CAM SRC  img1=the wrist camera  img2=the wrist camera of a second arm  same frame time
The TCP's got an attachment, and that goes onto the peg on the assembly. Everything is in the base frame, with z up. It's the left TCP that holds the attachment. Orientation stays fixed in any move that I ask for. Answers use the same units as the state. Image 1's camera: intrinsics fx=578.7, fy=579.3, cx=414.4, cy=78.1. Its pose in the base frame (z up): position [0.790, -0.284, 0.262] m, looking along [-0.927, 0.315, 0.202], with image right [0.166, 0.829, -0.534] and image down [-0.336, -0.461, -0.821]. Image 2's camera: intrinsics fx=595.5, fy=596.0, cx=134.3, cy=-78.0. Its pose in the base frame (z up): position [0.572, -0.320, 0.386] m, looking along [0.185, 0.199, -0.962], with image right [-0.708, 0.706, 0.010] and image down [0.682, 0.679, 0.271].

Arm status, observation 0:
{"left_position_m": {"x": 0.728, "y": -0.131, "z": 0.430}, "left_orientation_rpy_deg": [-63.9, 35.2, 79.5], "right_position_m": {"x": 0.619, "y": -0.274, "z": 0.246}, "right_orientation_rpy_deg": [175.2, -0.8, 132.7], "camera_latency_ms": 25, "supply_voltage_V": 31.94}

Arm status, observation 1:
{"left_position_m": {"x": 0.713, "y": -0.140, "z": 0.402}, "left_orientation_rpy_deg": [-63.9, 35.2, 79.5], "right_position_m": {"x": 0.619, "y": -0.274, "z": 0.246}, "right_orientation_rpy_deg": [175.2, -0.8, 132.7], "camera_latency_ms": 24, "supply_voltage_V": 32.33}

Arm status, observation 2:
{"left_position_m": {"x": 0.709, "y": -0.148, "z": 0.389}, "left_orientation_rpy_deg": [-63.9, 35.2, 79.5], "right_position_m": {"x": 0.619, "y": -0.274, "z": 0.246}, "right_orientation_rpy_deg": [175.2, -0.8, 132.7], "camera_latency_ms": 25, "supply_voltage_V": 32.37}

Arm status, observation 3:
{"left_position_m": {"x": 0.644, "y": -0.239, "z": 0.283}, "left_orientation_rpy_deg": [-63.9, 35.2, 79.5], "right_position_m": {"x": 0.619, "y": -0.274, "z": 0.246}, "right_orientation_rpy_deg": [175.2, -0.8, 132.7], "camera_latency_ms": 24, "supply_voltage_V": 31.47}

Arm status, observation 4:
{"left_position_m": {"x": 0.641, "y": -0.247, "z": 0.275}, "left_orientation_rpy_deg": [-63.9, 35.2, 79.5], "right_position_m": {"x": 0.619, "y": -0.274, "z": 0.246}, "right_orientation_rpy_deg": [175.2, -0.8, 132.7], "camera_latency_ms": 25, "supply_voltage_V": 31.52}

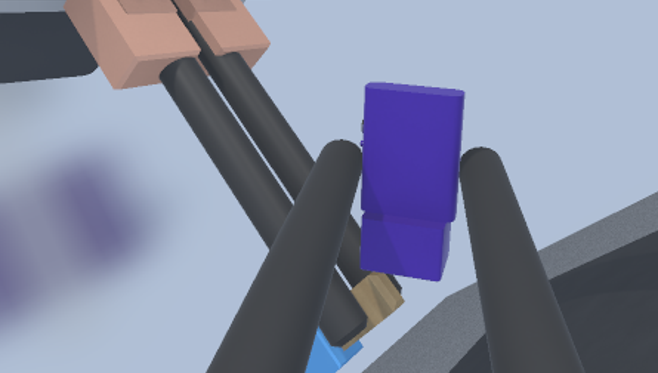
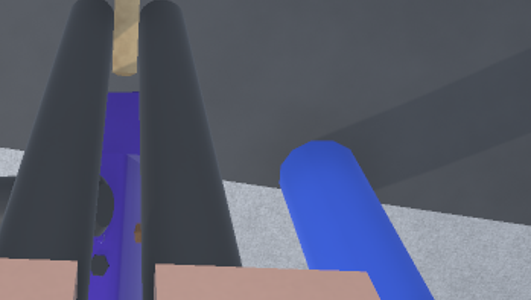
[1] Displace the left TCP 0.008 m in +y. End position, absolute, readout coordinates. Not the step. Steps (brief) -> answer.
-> Now at {"x": 0.641, "y": -0.247, "z": 0.275}
Move by {"x": 0.000, "y": 0.008, "z": 0.000}
x: 0.641 + 0.000 = 0.641
y: -0.247 + 0.008 = -0.239
z: 0.275 + 0.000 = 0.275
=> {"x": 0.641, "y": -0.239, "z": 0.275}
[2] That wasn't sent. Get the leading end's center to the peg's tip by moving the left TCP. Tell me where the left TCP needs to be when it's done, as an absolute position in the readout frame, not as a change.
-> {"x": 0.636, "y": -0.253, "z": 0.272}
